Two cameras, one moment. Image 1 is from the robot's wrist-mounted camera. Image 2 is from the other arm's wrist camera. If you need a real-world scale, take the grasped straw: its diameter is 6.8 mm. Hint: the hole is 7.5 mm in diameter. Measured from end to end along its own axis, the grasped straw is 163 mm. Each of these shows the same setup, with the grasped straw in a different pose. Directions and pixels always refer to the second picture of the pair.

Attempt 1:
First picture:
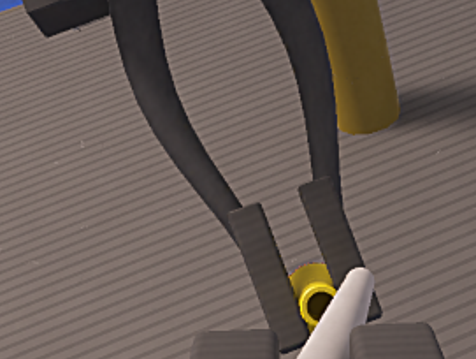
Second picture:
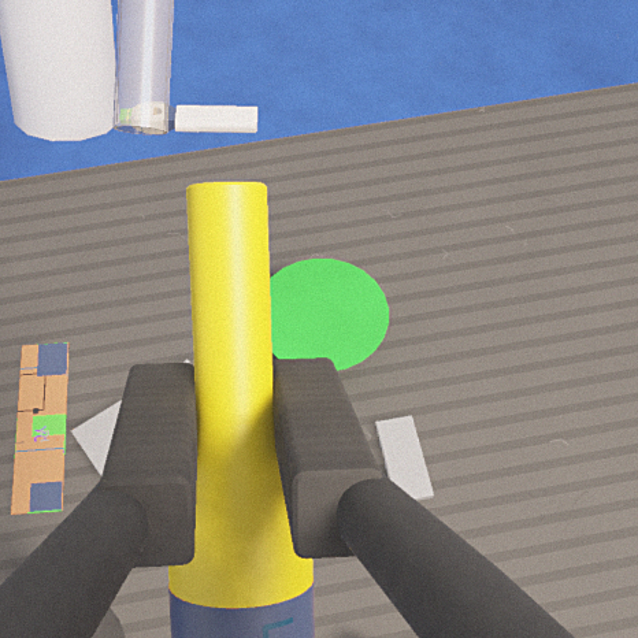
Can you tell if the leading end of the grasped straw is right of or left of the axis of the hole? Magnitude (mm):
left, 10.7 mm

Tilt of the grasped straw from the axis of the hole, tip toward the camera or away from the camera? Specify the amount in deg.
toward, 1°
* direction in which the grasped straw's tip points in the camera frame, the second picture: [-0.07, 0.99, 0.15]

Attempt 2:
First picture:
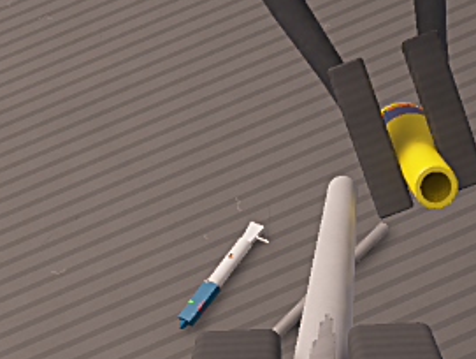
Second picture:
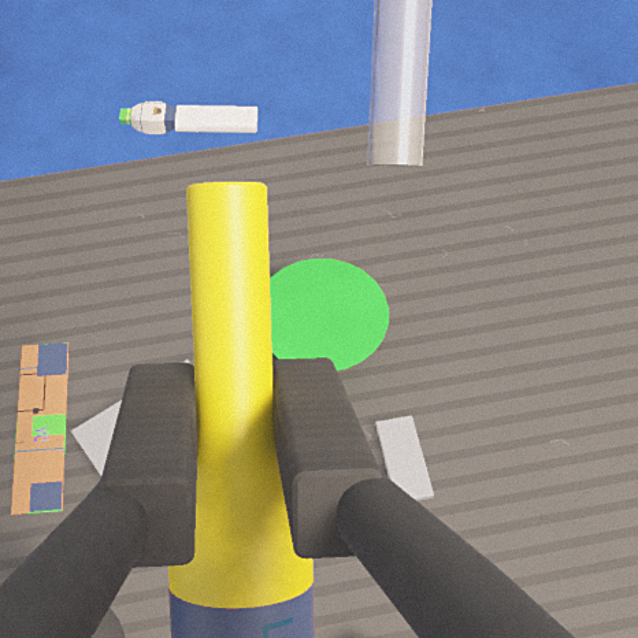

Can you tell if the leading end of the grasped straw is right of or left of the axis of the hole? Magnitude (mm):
right, 21.5 mm

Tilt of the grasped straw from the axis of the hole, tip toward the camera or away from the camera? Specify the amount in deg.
away, 3°
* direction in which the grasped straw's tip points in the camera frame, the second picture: [-0.03, 0.97, 0.23]

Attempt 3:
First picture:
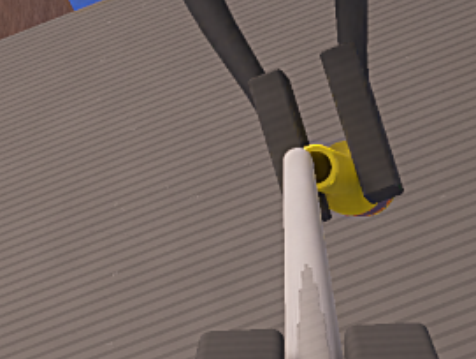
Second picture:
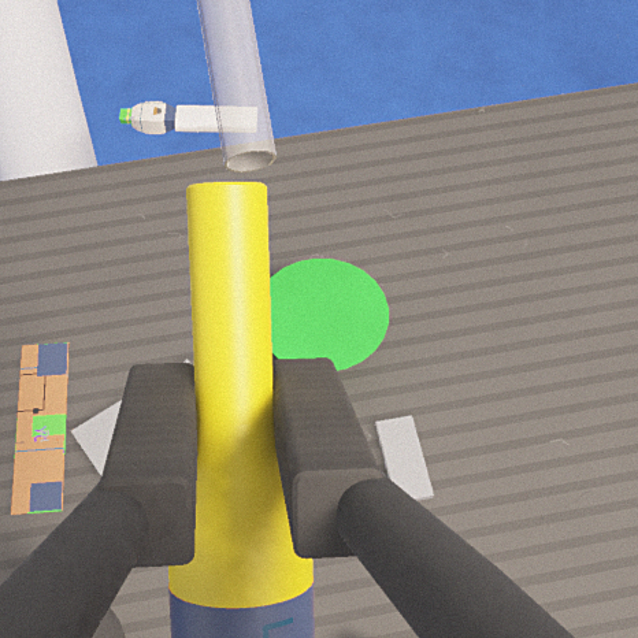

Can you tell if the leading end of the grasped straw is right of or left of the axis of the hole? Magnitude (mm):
right, 3.2 mm

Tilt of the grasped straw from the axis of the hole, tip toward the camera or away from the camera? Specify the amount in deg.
toward, 16°
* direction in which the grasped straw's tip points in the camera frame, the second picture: [0.17, 0.98, -0.10]

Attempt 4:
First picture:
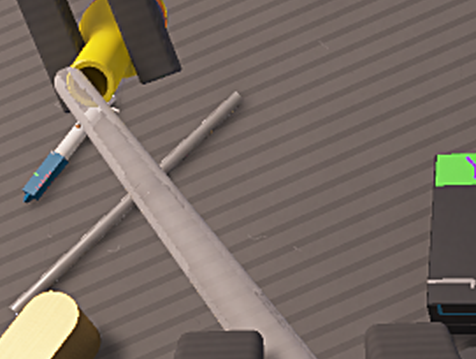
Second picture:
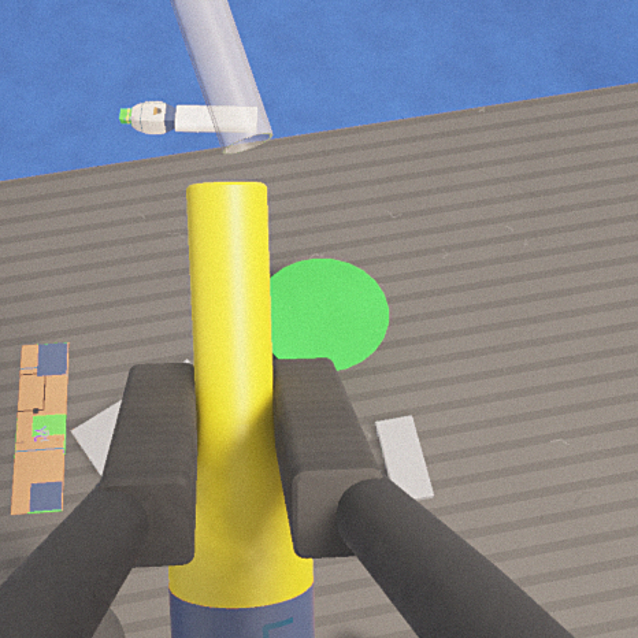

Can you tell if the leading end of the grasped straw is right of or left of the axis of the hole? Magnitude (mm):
right, 3.0 mm

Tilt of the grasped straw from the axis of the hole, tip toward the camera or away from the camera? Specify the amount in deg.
toward, 7°
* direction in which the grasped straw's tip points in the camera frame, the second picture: [0.33, 0.94, 0.07]

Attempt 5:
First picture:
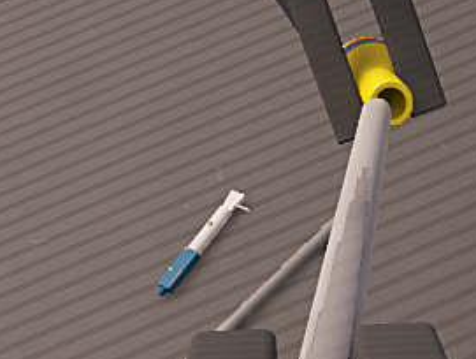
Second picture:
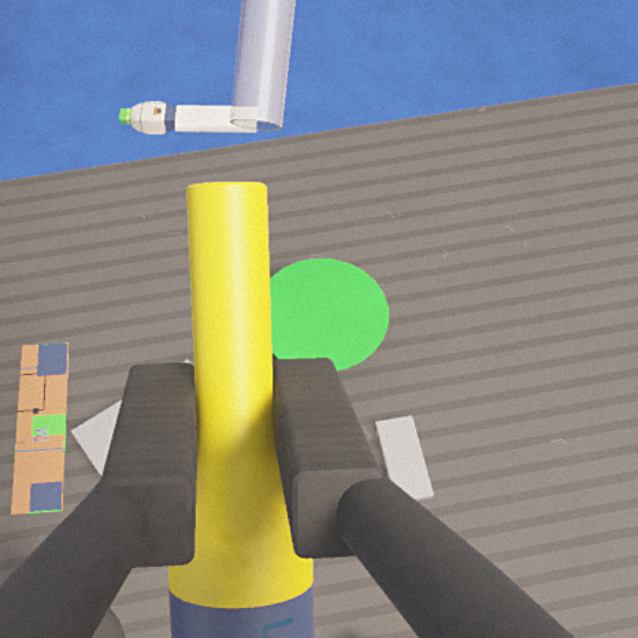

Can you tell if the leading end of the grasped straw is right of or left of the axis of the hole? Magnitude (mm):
right, 4.1 mm

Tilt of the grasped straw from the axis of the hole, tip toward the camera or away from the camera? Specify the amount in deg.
toward, 2°
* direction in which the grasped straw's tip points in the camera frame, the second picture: [-0.11, 0.99, 0.12]
